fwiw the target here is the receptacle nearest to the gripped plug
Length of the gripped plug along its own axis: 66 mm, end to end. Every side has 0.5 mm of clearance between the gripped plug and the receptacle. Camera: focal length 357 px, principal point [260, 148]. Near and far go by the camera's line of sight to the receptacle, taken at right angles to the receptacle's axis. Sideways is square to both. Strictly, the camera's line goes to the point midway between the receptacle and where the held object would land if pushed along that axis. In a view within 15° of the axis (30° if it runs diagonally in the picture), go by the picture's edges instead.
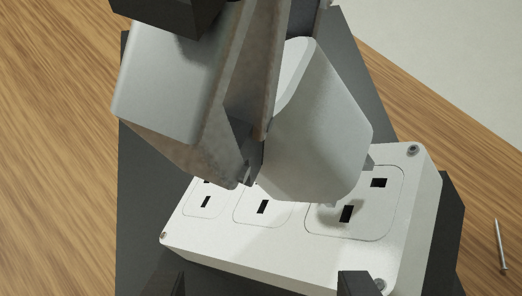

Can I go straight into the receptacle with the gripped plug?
Yes. It's lined up and straight, so push it straight in.

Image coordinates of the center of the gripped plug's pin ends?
[339, 185]

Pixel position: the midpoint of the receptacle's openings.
[351, 199]

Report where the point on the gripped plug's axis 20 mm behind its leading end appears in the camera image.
[316, 159]

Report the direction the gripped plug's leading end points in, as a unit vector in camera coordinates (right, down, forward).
[0.59, 0.61, 0.54]

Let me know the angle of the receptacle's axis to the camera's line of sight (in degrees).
42.1

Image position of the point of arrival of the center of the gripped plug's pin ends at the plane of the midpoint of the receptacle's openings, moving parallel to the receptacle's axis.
[351, 199]

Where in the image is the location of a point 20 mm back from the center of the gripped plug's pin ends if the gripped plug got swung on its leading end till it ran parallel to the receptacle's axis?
[316, 158]
